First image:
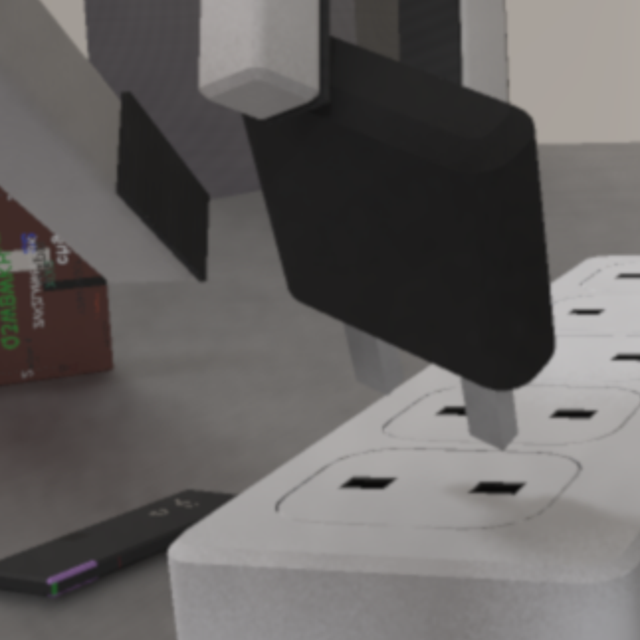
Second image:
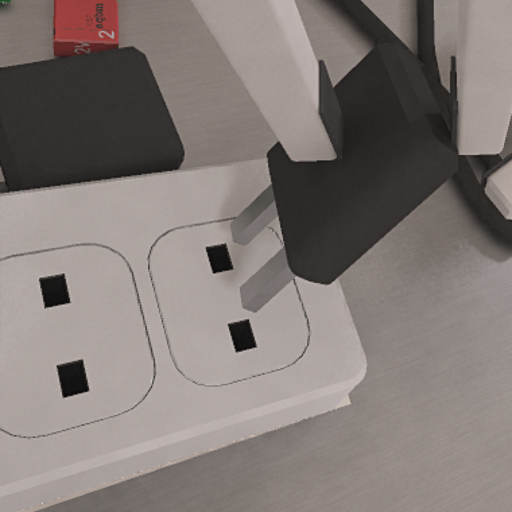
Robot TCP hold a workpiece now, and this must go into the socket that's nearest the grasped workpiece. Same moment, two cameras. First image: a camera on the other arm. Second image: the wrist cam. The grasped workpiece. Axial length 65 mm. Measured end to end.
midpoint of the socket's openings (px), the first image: (432, 485)
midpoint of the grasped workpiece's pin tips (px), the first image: (436, 408)
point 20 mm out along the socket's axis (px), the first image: (422, 363)
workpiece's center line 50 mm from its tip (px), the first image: (392, 167)
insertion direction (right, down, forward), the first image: [0.05, 0.98, 0.19]
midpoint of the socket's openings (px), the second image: (230, 296)
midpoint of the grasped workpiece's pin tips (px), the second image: (241, 267)
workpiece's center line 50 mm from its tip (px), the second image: (379, 137)
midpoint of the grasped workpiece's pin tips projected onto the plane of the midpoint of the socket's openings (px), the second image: (230, 288)
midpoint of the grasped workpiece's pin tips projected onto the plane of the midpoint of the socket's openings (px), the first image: (442, 487)

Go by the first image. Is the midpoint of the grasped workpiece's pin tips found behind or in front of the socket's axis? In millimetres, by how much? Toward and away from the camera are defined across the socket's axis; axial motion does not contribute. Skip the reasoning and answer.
in front, 1.4 mm

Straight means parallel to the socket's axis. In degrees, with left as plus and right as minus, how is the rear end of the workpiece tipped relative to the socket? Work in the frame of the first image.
+4°

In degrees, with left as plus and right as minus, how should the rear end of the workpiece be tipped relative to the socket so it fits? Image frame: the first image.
-4°

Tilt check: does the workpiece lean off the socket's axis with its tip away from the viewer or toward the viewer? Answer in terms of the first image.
away

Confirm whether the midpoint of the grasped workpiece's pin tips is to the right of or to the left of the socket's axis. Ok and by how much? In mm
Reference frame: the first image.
right, 1.6 mm

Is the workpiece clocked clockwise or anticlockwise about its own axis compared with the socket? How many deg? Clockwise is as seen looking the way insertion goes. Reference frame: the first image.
clockwise, 17°
